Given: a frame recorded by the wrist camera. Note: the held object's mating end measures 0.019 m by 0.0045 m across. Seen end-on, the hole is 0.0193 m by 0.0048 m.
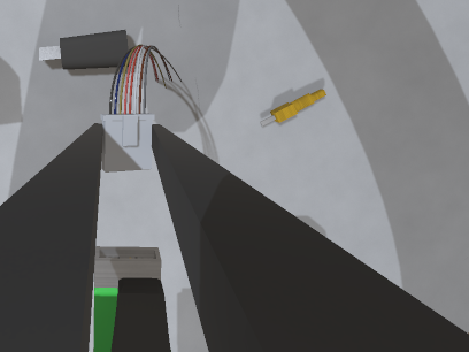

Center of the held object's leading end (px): (126, 169)
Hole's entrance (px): (127, 253)
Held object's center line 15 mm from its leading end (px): (127, 131)
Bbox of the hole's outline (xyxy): [99, 249, 156, 258]
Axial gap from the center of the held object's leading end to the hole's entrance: 23 mm
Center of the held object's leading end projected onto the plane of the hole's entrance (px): (125, 224)
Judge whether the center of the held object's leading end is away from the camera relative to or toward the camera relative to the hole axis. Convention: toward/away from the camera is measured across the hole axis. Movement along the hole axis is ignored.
Away
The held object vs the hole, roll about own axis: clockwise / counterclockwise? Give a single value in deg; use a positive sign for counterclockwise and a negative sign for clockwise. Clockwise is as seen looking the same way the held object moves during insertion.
15.7
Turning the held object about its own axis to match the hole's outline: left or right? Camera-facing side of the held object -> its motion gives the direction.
Left
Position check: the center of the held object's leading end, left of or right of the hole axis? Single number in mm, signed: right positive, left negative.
-1
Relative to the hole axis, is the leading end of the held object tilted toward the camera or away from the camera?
Toward
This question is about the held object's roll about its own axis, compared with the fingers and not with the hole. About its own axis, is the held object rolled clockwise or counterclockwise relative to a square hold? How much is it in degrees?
15.7° counterclockwise
